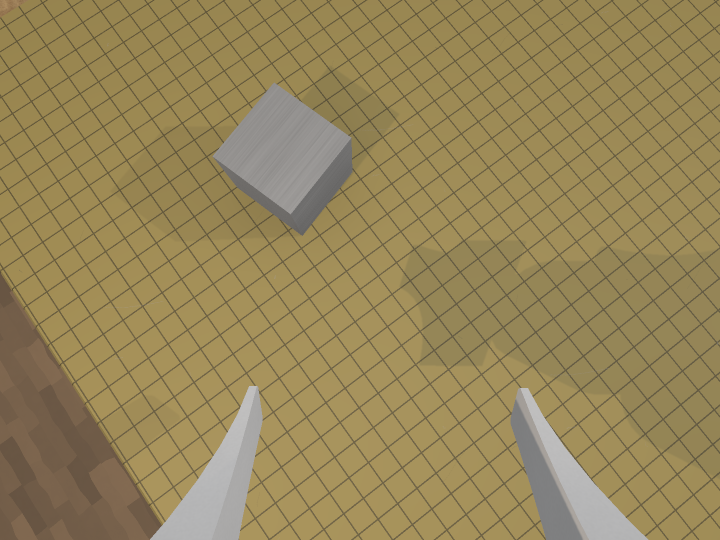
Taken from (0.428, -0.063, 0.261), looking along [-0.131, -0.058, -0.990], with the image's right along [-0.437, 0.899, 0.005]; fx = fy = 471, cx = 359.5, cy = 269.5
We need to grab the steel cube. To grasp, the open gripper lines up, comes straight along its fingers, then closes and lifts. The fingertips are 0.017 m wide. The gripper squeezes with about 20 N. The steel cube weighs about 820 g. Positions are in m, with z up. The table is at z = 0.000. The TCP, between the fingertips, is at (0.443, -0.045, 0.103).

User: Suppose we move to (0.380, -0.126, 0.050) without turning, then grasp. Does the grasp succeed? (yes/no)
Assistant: no

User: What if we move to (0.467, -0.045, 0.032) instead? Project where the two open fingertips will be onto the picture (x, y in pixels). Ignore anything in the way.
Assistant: (267, 429) and (443, 430)

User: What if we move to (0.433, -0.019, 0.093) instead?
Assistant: (343, 404) and (583, 406)
